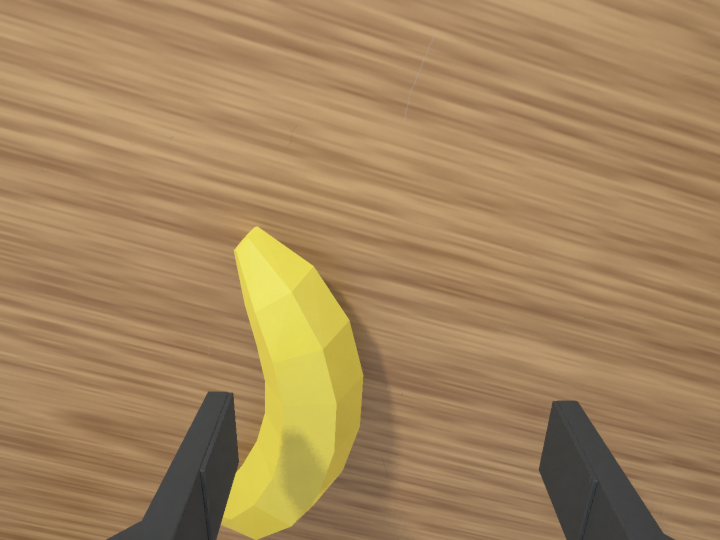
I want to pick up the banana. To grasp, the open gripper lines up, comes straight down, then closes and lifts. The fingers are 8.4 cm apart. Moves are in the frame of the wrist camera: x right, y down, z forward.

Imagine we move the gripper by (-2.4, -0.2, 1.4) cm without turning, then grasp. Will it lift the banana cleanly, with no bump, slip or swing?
No

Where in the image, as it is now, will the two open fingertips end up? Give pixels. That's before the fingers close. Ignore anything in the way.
(167, 406) and (448, 414)

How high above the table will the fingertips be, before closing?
3.5 cm

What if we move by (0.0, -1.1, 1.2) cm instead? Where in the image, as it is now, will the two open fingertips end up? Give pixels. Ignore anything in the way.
(246, 378) and (530, 385)

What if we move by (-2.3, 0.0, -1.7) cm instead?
(126, 448) and (474, 457)

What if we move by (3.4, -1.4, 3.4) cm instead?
(362, 357) and (613, 364)

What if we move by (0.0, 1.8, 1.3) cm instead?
(247, 475) and (531, 482)

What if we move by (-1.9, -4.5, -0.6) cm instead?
(160, 262) and (482, 270)

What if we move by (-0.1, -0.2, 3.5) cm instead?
(256, 390) and (505, 397)
